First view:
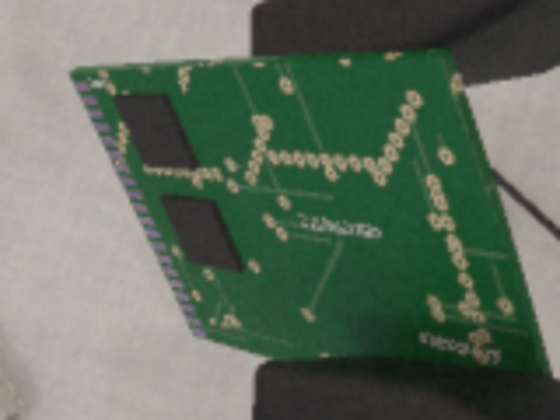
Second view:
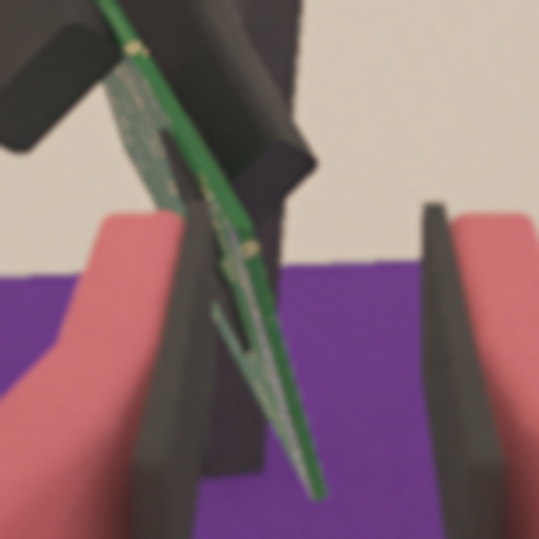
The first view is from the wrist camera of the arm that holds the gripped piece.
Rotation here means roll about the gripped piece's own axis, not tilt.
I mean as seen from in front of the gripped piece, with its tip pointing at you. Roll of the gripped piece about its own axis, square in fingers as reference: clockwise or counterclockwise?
clockwise
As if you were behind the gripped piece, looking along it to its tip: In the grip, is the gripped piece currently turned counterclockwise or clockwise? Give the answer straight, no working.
counterclockwise
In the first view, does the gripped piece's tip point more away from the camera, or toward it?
away
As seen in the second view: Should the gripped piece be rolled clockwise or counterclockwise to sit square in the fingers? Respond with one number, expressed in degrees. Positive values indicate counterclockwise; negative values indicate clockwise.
32
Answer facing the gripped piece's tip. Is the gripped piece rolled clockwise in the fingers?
yes
